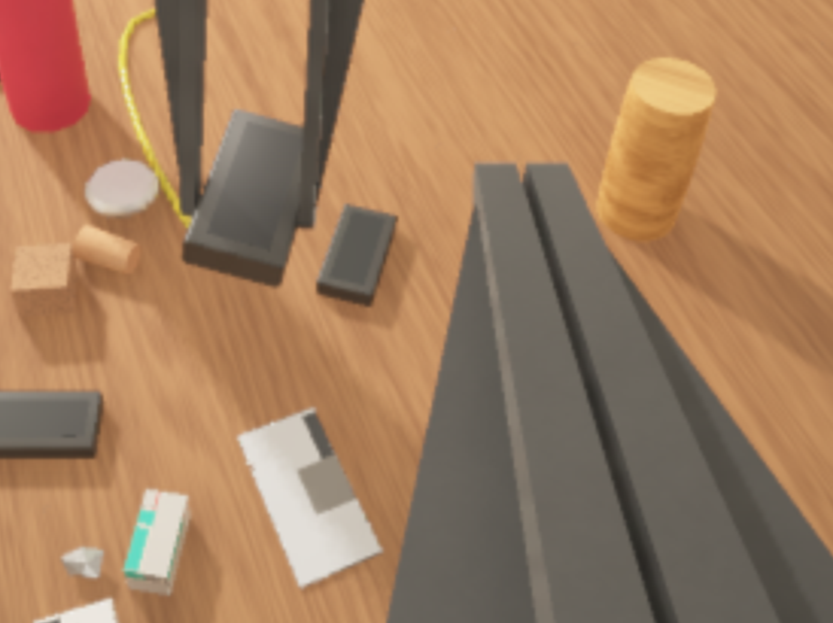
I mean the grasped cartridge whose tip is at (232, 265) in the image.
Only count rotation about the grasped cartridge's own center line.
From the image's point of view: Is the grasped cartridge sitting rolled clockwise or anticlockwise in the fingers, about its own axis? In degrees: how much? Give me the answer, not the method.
clockwise, 9 deg
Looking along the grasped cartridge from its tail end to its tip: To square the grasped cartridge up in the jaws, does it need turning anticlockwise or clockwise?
clockwise
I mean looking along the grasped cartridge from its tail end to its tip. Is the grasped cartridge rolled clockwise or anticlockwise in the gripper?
anticlockwise
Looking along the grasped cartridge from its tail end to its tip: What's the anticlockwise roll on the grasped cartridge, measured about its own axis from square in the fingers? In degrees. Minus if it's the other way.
9
